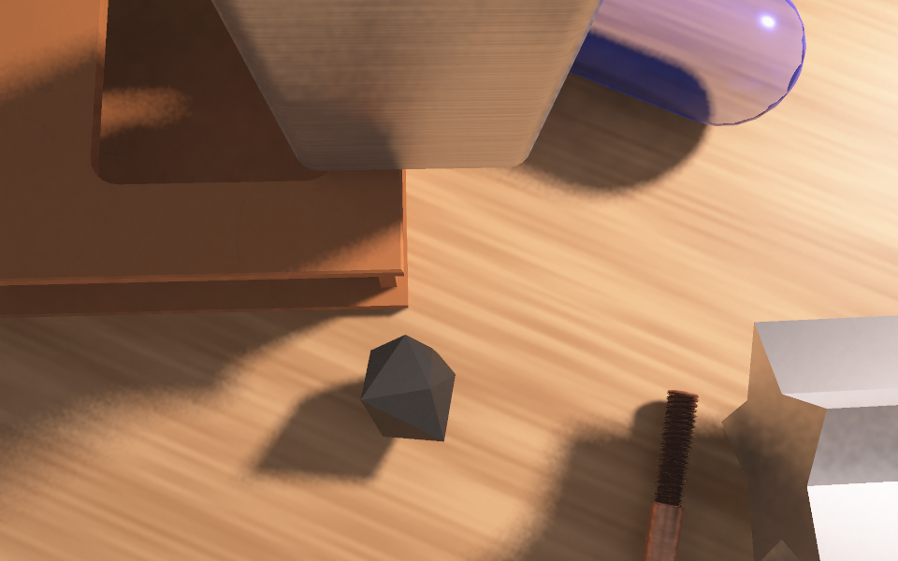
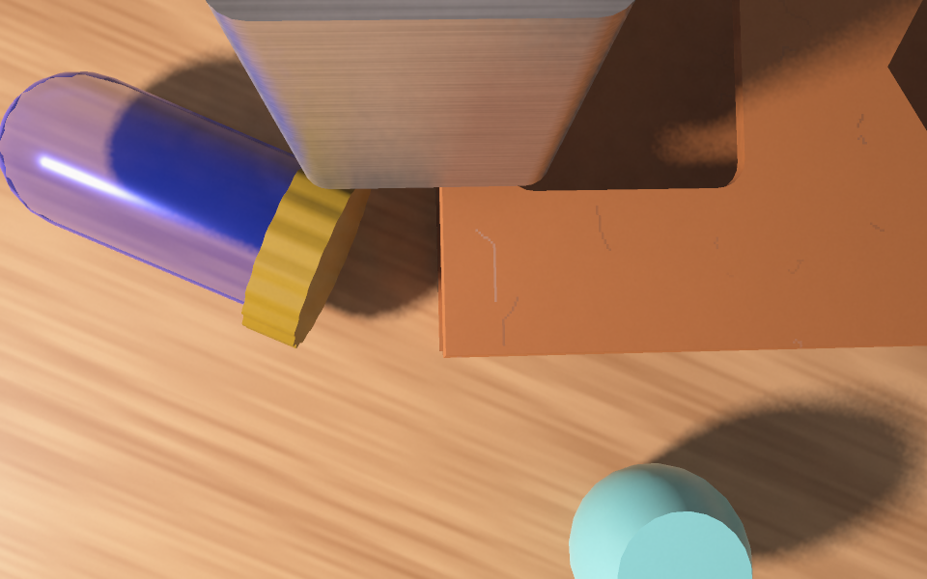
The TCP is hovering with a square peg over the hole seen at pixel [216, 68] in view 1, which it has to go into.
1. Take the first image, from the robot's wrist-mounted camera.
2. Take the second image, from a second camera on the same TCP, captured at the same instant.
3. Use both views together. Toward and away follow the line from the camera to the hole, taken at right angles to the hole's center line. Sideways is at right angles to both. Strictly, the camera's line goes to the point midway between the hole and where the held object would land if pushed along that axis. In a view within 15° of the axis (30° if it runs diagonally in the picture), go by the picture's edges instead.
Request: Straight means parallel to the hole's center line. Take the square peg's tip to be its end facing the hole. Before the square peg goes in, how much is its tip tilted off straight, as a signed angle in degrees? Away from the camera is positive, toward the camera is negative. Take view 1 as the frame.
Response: +5.0°
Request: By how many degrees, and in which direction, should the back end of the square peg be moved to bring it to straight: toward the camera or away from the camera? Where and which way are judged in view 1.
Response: 5.0°, away from the camera
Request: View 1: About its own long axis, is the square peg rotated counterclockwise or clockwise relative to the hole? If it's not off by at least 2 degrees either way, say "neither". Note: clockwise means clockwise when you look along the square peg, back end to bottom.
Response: neither
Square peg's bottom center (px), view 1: (411, 53)
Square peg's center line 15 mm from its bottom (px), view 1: (410, 12)
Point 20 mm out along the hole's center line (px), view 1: (180, 3)
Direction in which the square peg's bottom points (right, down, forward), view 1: [-0.04, 0.12, 0.99]
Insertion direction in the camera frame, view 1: [-0.02, 0.21, 0.98]
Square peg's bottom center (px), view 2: (424, 68)
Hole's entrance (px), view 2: (622, 69)
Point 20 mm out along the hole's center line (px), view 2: (656, 26)
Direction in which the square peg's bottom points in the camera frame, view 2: [-0.04, 0.12, 0.99]
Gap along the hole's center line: 3.2 mm
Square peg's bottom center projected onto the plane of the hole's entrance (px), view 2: (424, 73)
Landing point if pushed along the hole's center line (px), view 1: (411, 63)
